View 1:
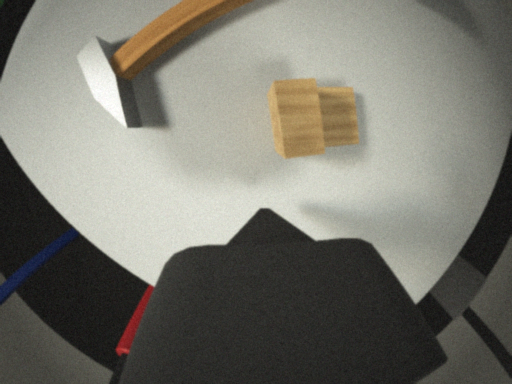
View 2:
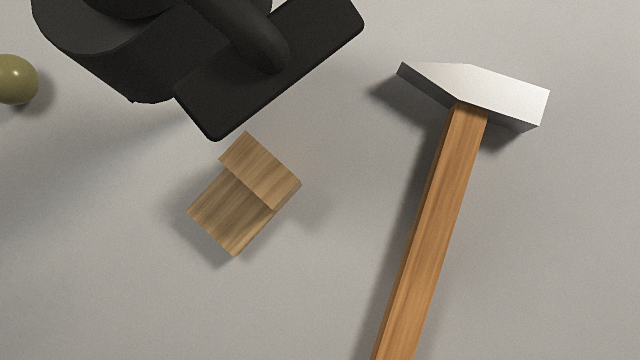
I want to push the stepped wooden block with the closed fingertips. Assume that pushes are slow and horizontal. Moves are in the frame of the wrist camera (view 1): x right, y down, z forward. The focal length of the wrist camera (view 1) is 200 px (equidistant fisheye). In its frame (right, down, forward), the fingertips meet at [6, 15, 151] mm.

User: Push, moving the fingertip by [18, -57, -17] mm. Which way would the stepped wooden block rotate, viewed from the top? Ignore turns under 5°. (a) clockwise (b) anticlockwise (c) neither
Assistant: a

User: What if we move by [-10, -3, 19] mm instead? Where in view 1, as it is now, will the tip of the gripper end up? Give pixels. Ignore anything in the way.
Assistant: [251, 205]
